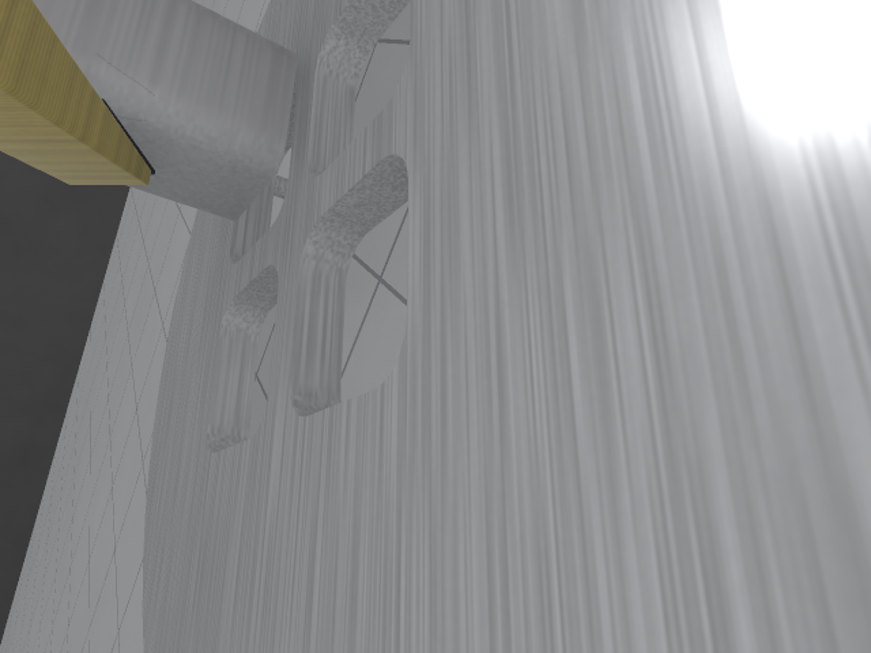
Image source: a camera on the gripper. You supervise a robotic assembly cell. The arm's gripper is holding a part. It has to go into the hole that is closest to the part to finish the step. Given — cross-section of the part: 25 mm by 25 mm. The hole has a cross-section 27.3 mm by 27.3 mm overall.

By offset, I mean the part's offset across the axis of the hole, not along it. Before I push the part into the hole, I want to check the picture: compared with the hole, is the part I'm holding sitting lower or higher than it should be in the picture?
higher
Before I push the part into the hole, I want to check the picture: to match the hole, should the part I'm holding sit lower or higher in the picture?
lower
